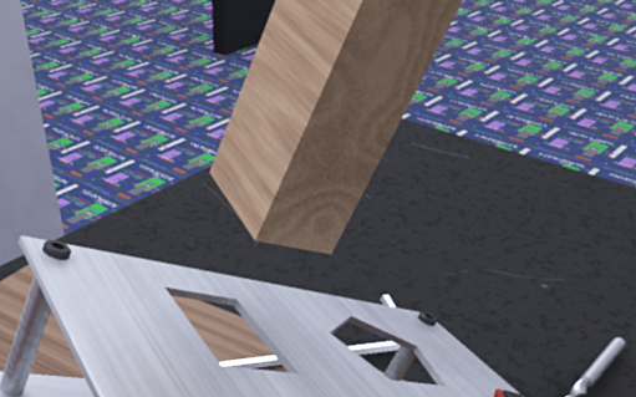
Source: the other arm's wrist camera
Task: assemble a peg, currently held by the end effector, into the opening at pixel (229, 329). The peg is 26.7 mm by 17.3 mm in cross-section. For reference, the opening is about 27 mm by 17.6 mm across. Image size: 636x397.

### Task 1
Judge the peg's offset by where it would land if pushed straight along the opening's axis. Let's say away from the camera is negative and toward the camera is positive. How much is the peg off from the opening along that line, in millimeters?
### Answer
-16.3 mm
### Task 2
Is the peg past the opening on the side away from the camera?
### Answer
Yes
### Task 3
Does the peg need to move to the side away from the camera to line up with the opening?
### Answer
No
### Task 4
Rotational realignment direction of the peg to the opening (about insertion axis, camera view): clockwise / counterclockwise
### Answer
counterclockwise
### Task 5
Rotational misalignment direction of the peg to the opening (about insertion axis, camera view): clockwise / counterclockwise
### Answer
clockwise
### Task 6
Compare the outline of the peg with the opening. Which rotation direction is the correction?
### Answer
Counterclockwise
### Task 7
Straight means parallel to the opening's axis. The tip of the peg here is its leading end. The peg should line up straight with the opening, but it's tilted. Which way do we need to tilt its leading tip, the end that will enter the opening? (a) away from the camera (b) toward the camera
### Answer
b
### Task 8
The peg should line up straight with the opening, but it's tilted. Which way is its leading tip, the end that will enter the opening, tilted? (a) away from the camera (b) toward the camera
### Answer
a
